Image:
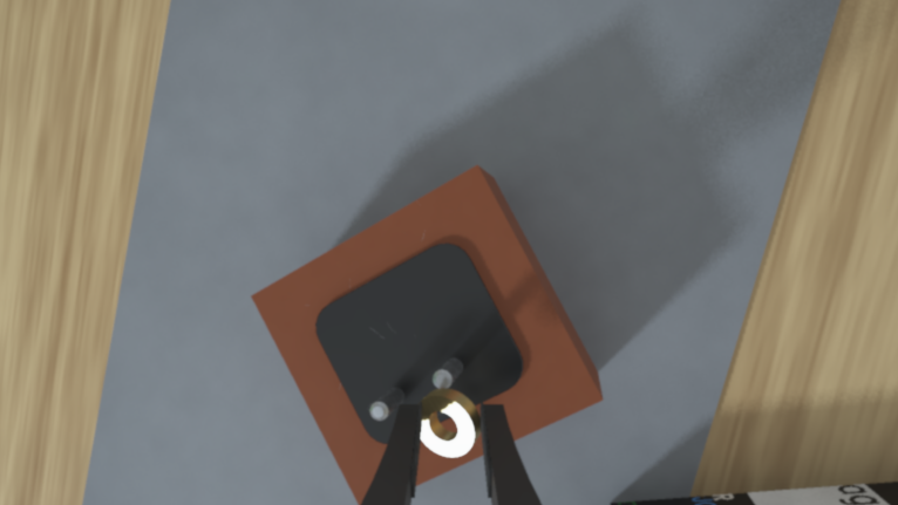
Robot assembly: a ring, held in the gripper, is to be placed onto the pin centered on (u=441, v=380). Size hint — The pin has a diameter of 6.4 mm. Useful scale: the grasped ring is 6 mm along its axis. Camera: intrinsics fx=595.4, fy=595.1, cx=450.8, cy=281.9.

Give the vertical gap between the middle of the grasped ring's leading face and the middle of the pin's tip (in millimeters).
5.4 mm
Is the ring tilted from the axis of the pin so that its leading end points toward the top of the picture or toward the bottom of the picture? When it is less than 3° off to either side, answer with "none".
Up
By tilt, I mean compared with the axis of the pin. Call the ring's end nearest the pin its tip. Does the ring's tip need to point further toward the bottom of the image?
Yes
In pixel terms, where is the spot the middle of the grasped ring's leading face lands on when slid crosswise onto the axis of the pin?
(437, 384)
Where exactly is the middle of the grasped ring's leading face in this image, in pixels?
(451, 417)
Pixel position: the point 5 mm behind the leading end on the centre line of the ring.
(444, 425)
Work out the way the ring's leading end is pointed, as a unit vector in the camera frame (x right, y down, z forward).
[0.45, -0.29, 0.85]
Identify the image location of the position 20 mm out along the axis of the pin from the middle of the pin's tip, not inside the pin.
(426, 396)
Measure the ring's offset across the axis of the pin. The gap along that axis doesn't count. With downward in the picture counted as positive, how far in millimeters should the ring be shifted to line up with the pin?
-10.5 mm
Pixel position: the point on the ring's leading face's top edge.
(447, 387)
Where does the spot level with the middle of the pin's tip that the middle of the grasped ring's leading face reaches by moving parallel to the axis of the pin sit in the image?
(454, 412)
